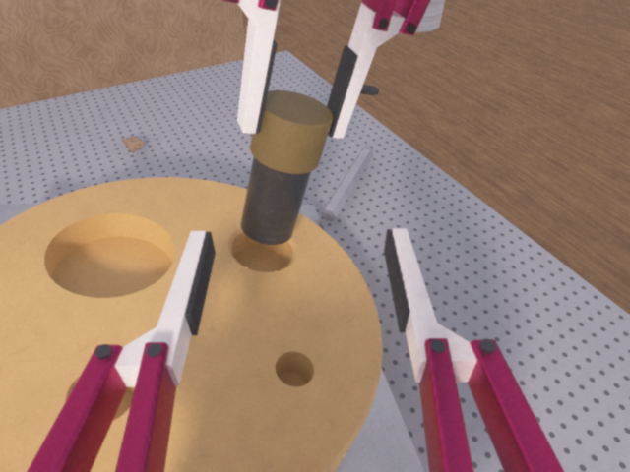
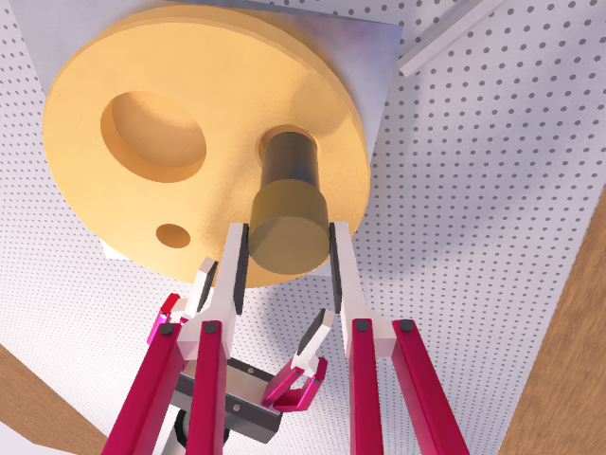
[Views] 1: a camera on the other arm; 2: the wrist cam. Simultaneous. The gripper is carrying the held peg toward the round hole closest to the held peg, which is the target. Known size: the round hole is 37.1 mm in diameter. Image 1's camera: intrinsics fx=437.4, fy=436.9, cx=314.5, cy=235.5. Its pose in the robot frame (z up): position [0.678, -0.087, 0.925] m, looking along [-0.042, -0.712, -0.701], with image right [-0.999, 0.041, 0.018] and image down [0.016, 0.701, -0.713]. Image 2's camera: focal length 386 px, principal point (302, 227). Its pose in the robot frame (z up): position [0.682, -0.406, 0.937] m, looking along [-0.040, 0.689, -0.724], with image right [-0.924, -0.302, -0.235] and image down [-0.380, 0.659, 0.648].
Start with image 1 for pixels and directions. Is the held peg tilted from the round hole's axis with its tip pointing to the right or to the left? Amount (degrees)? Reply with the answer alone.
Left, 2 degrees

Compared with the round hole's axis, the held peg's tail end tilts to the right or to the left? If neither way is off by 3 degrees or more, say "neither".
neither

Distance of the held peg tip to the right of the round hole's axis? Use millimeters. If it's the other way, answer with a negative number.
0.1

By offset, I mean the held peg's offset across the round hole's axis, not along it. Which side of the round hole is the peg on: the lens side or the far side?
the far side

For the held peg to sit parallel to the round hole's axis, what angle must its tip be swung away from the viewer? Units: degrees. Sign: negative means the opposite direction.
2

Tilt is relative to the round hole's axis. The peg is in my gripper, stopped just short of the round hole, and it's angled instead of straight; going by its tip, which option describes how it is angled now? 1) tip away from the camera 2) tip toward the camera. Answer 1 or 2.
2
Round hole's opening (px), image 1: (263, 247)
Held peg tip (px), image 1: (267, 227)
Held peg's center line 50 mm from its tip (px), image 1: (285, 153)
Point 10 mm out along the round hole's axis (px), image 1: (265, 234)
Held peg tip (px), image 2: (290, 155)
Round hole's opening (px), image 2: (287, 153)
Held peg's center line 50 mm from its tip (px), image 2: (289, 209)
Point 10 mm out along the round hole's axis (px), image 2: (286, 162)
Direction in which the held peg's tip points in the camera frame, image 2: [-0.02, -0.67, 0.74]
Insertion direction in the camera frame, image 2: [0.03, -0.68, 0.73]
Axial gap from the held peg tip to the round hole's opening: 11.0 mm
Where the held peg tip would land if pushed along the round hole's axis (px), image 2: (291, 145)
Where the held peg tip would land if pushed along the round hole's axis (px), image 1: (264, 240)
